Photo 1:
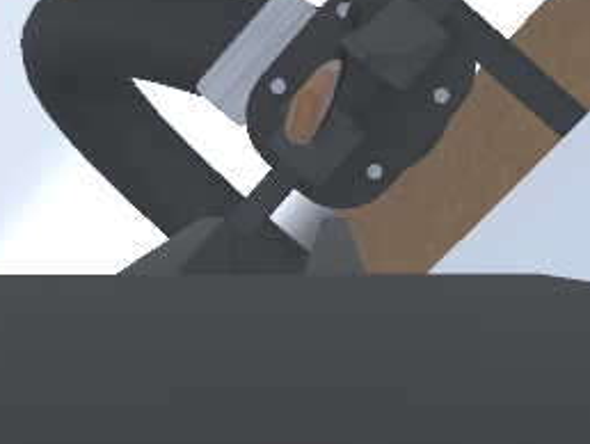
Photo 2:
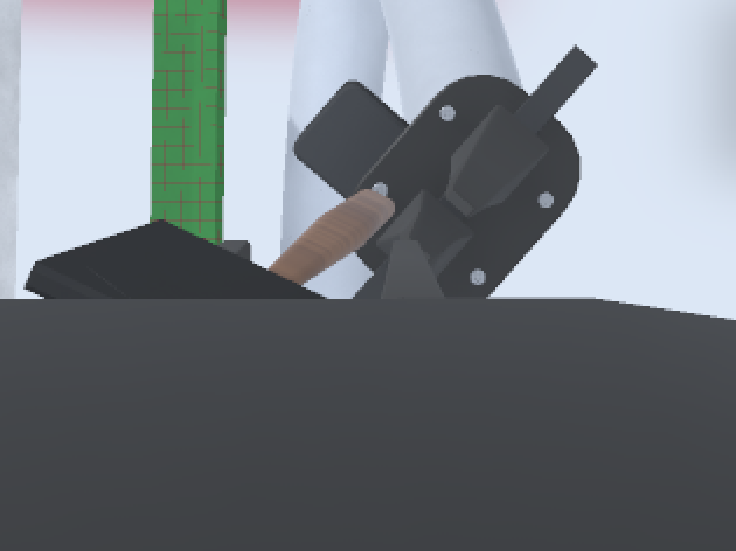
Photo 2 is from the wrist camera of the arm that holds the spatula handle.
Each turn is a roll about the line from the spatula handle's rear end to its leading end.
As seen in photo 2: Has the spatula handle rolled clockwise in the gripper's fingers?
yes
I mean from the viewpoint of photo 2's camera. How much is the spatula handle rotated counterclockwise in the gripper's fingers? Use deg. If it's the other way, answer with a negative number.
-25
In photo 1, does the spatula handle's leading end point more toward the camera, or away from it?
toward
